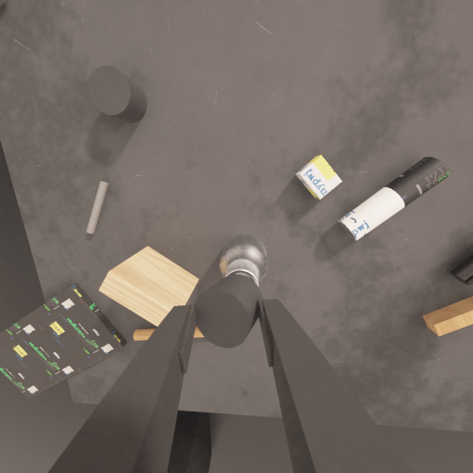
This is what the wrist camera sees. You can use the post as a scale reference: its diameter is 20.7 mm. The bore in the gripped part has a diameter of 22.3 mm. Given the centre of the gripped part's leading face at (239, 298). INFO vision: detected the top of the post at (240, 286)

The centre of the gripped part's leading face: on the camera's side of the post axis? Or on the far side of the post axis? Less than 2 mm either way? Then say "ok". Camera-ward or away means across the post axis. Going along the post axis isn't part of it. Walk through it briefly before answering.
Leading end at (239, 298), post at (240, 286)
Gap along the axis ≈ 13.7 mm
Pushed straight on, it lands at (240, 285)
Its miss has a component of 0.3 px towards the camera
Scale that way ≈ 1.56 px/mm
Offset = 0.3 / 1.56 = 0.2 mm
Final answer: ok
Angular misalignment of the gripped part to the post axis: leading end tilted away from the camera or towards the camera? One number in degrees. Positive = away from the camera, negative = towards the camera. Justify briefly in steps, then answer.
Leading end at (239, 298)
20 mm back along its center line: (221, 317)
If it were straight, that would be at (235, 323)
The difference has a component of 2.8 px towards the camera
At about 1.99 px/mm, that's 2.8 / 1.99 = 1.4 mm
Its back end leans asin(1.4 / 20) = 4° that way, so its leading end points away from the camera
Final answer: 4
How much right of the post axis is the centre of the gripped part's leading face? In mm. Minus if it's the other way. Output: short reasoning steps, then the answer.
Leading end at (239, 298), post at (240, 286)
Gap along the axis ≈ 13.7 mm
Pushed straight on, it lands at (240, 285)
Its miss has a component of 0.1 px left
Scale that way ≈ 1.73 px/mm
Offset = 0.1 / 1.73 = 0.1 mm
Final answer: -0.1
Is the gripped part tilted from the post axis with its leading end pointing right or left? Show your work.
Leading end at (239, 298)
20 mm back along its center line: (221, 317)
If it were straight, that would be at (235, 323)
The difference has a component of 14.9 px left
At about 2.32 px/mm, that's 14.9 / 2.32 = 6.4 mm
Its back end leans asin(6.4 / 20) = 19° that way, so its leading end points right
Final answer: Right
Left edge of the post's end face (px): (223, 283)
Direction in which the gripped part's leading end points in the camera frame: [0.38, -0.14, 0.91]
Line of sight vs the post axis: 28°
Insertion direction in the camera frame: [0.08, -0.26, 0.96]
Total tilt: 19°
